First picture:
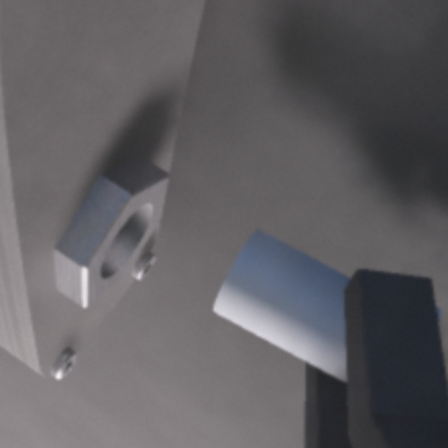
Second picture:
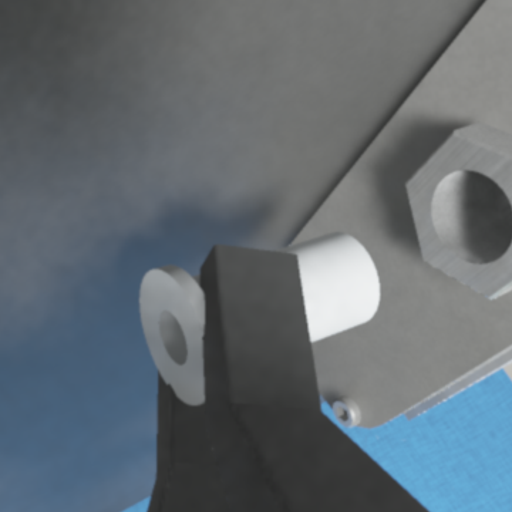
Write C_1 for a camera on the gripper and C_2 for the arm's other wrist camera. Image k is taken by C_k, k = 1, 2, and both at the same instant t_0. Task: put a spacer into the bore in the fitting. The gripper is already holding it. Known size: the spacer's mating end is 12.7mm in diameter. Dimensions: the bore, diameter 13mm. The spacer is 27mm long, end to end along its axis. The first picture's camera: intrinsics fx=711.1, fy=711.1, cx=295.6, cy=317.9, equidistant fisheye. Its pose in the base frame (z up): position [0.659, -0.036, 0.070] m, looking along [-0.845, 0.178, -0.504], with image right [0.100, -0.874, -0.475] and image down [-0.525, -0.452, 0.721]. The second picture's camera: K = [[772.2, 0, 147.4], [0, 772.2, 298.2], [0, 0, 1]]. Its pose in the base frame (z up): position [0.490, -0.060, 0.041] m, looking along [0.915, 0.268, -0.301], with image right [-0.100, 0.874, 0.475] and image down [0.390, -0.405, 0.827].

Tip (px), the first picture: (236, 270)
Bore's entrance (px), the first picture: (127, 241)
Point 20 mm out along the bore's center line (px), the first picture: (240, 314)
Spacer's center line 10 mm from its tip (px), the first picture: (301, 305)
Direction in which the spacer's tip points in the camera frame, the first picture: [-0.88, -0.47, 0.01]
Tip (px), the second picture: (345, 278)
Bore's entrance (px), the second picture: (471, 217)
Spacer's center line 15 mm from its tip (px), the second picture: (252, 310)
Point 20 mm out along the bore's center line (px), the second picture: (363, 263)
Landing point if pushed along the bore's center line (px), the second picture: (431, 240)
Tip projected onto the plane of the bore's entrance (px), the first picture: (135, 205)

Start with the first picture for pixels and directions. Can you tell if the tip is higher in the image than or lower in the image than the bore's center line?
Higher

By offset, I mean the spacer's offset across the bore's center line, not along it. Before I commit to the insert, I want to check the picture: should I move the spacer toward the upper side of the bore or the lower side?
Move it toward the lower side in the picture.

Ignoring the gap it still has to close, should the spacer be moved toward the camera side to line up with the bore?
No

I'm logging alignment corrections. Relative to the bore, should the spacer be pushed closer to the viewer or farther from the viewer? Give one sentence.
It should be pushed farther from the viewer.

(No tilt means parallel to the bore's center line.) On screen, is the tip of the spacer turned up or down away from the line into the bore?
down

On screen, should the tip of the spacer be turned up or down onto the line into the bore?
up

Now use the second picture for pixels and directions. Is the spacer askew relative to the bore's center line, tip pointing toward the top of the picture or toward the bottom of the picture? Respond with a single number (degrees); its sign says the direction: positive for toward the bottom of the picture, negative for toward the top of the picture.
4
